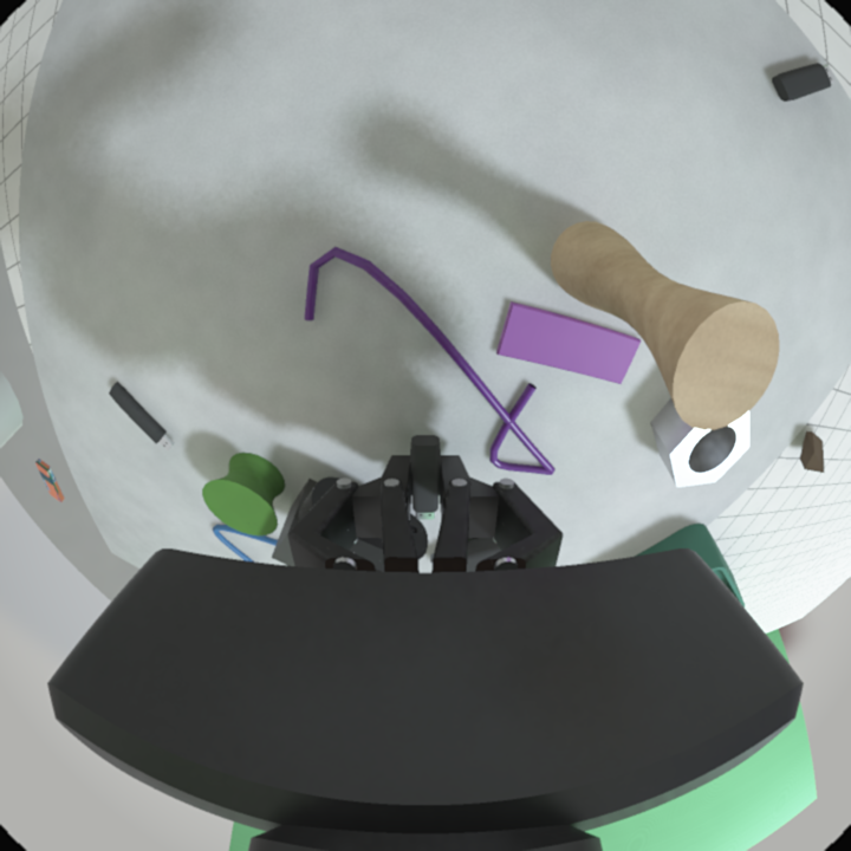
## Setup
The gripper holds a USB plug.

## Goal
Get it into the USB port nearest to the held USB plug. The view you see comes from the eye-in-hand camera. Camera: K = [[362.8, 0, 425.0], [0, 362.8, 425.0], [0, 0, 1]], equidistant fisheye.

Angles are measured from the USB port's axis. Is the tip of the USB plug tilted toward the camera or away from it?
away

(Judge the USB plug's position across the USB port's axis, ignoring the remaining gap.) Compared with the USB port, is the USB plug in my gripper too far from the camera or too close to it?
It's too far from the camera.

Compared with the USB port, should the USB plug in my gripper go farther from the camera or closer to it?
It should go closer to the camera.

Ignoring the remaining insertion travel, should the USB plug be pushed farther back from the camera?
No.

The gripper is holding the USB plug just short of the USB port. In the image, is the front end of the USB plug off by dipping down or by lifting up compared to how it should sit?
down

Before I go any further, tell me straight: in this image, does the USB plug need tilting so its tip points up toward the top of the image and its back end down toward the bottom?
Yes

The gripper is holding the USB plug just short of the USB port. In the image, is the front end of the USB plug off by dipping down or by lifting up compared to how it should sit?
down

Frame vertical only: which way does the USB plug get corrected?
Toward the top

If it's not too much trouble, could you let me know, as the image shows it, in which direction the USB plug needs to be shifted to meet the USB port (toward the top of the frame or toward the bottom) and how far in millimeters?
Toward the top of the frame, 1.1 mm

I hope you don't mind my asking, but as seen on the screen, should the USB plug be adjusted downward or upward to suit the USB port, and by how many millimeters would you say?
Upward, 1.1 mm
